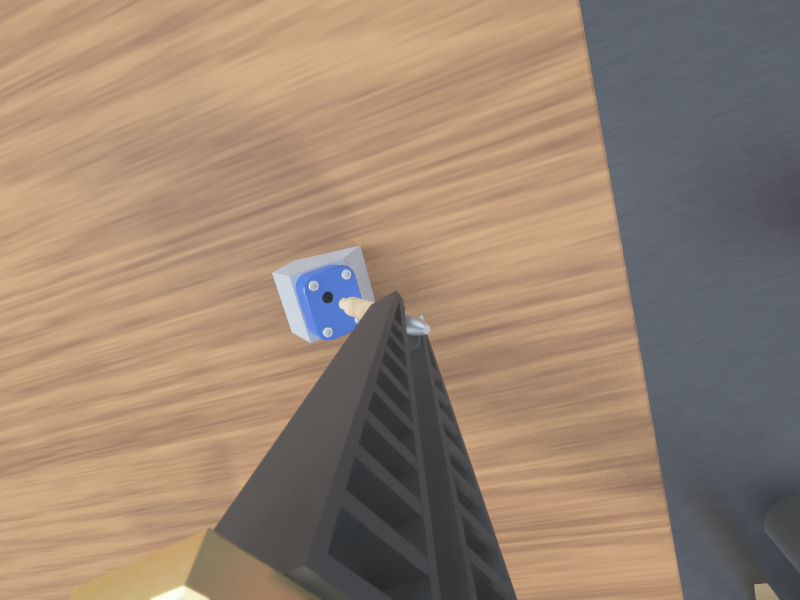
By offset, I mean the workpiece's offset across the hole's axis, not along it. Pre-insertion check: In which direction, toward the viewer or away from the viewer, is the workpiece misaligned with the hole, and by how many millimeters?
Toward the viewer, 3.9 mm

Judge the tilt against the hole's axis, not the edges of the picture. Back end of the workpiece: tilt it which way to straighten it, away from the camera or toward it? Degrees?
Toward the camera, 9.2°

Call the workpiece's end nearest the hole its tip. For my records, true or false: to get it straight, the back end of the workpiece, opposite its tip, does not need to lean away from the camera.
True
